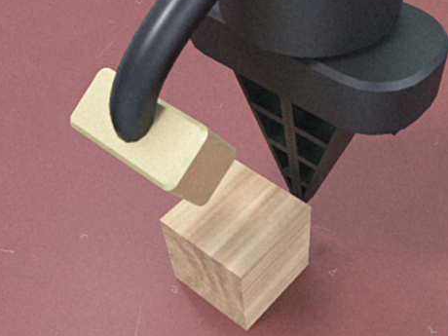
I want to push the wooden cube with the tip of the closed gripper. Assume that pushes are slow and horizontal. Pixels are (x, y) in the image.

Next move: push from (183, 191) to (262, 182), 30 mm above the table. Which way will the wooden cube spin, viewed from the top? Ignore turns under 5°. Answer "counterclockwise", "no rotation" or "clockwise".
clockwise
